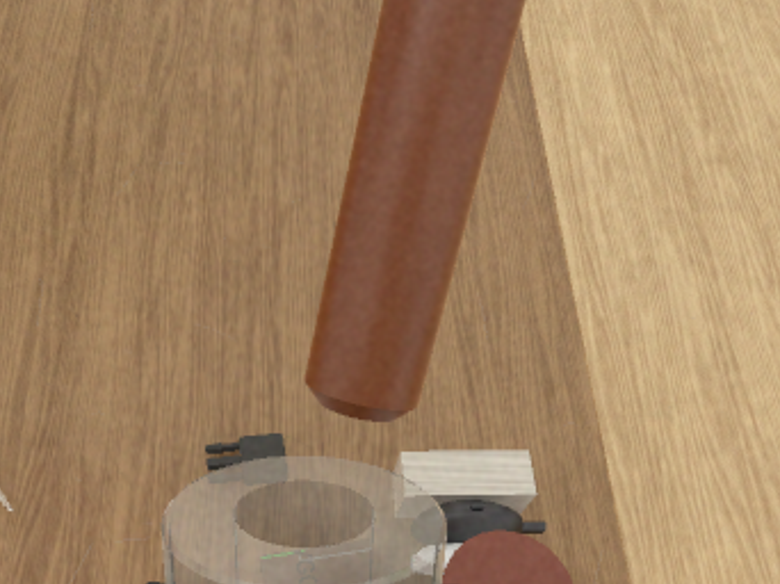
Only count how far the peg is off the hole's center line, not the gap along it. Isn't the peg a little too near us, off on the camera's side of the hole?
No
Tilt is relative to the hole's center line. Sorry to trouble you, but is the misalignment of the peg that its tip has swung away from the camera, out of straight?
No
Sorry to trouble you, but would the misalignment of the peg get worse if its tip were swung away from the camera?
No
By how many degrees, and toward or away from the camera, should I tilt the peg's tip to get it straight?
5.7 degrees, away from the camera.
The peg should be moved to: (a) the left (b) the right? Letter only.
a
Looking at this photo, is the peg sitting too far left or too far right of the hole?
It's sitting too far right.
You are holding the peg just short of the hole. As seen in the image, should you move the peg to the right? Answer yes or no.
No
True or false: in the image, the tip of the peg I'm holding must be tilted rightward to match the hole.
True
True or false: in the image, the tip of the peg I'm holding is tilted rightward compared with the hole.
False
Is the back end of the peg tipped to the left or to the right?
right
